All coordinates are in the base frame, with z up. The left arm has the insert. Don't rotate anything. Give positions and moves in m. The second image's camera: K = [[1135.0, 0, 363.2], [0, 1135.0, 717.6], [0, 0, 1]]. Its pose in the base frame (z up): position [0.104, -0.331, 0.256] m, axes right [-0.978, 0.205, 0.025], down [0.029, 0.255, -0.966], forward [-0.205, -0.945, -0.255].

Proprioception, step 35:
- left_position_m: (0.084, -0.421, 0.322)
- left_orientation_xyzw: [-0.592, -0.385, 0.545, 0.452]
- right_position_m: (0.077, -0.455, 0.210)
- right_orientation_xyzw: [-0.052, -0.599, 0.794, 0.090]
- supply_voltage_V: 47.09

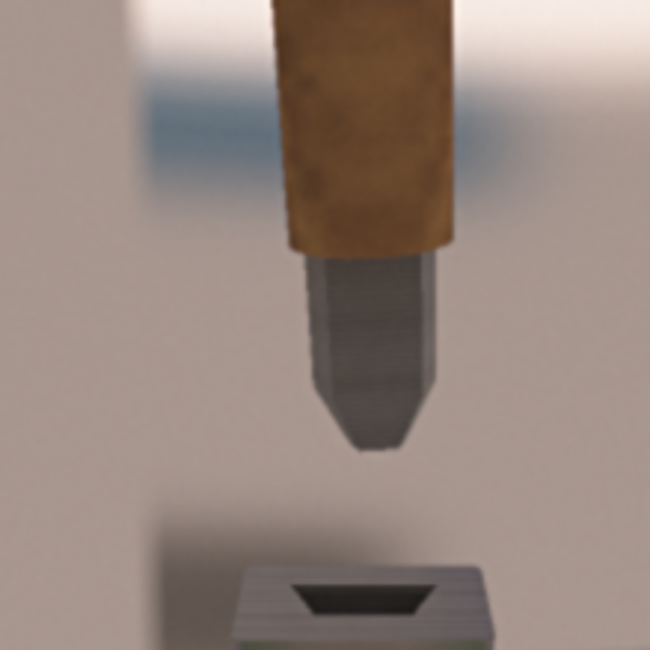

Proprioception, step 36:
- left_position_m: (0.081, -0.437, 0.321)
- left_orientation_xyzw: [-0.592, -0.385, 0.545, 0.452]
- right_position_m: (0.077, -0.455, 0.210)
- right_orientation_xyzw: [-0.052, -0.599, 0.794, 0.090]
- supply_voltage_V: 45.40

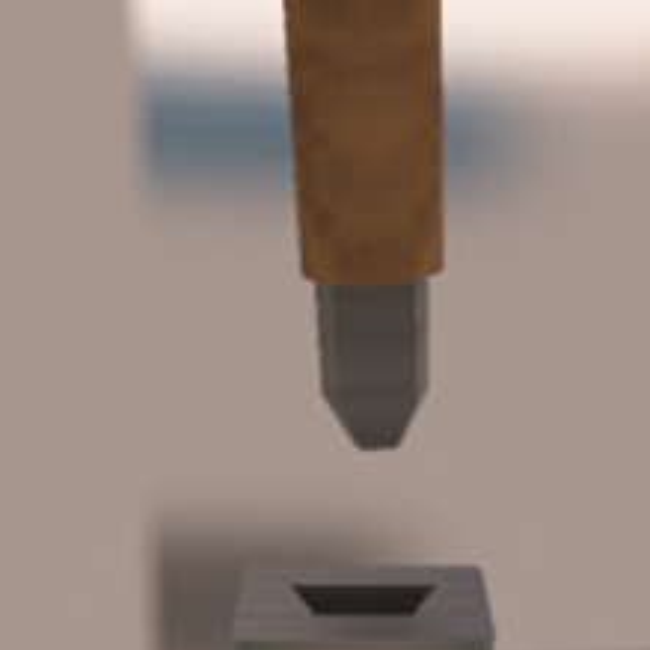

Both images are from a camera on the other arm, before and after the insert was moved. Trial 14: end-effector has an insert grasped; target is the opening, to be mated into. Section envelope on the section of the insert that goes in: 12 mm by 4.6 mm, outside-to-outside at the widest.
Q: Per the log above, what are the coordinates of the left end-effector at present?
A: (0.081, -0.437, 0.321)
